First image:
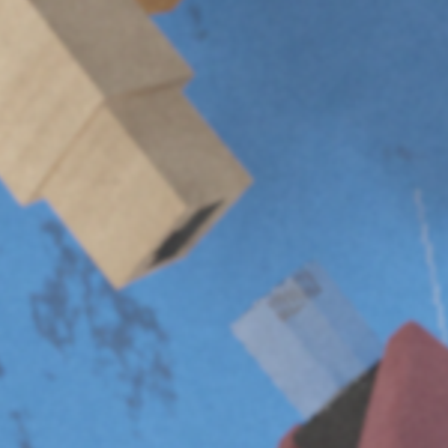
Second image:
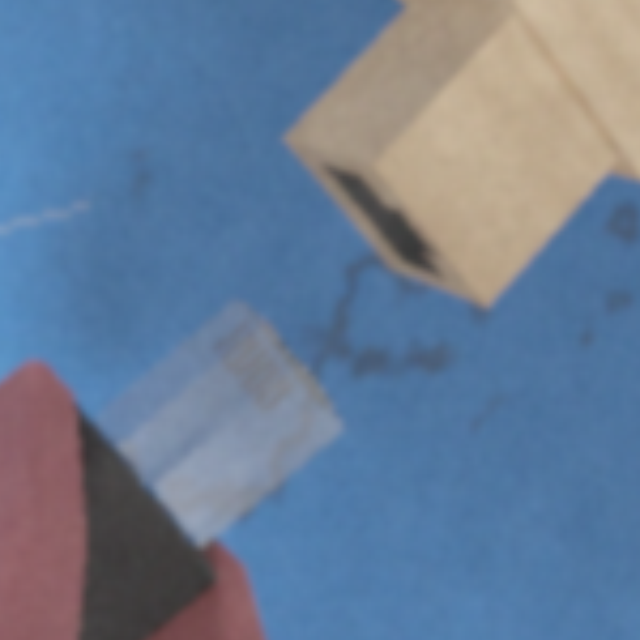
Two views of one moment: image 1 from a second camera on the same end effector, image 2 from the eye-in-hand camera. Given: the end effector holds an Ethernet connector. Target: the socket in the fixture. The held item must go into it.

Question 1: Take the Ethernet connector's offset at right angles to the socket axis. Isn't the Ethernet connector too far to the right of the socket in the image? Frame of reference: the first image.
Yes
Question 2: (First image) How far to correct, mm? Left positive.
3.6 mm
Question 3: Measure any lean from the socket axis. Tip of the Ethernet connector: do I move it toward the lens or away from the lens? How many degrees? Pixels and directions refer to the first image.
Away from the lens, 7°
